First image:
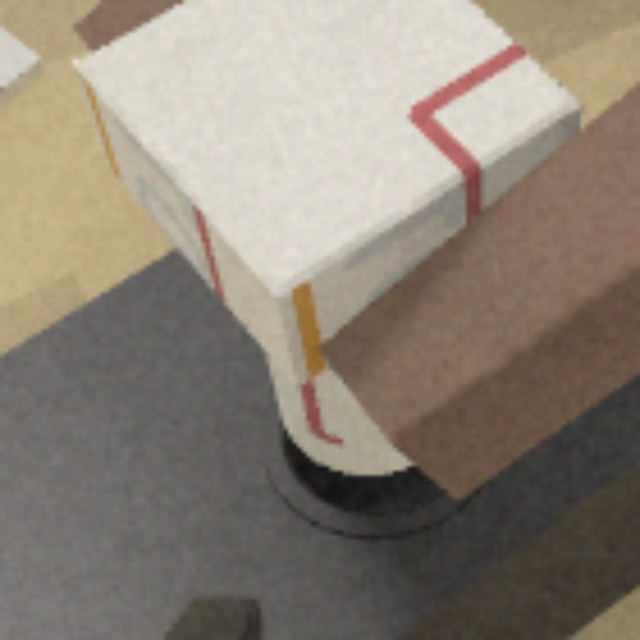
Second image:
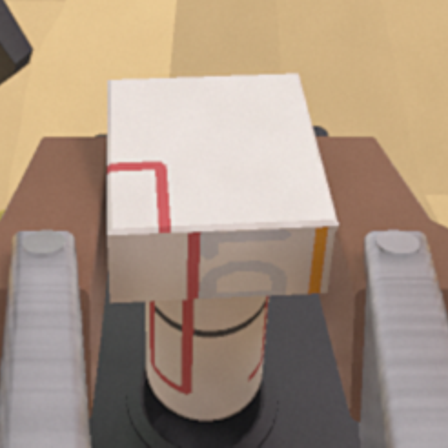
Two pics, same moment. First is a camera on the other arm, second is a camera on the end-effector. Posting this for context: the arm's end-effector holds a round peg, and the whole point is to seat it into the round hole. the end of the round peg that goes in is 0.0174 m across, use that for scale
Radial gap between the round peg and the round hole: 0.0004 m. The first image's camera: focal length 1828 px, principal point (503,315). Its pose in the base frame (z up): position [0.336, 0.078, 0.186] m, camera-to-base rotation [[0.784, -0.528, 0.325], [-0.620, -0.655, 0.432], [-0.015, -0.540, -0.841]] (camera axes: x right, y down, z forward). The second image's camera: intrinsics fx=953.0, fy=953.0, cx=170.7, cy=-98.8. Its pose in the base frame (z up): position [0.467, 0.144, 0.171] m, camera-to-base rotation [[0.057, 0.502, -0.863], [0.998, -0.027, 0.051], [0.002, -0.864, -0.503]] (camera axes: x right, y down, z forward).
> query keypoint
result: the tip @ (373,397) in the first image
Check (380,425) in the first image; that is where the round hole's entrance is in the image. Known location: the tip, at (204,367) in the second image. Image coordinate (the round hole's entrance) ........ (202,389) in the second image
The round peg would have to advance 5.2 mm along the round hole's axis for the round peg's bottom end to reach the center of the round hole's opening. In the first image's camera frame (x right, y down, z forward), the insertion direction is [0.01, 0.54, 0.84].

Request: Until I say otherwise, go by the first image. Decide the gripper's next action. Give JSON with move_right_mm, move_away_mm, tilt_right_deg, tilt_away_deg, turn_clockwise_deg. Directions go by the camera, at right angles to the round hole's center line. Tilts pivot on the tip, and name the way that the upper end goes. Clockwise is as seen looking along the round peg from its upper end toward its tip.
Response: {"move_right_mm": 0.3, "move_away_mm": -0.1, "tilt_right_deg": 0, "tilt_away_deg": 0, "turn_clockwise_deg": 0}
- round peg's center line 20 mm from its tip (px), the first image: (354,278)
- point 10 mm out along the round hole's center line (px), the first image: (372,372)
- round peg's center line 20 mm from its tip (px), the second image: (207,279)
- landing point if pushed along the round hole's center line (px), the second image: (203,388)
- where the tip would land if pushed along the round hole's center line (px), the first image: (377,425)

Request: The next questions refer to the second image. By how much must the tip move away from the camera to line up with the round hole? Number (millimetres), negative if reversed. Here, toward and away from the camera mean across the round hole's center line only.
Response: -0.2
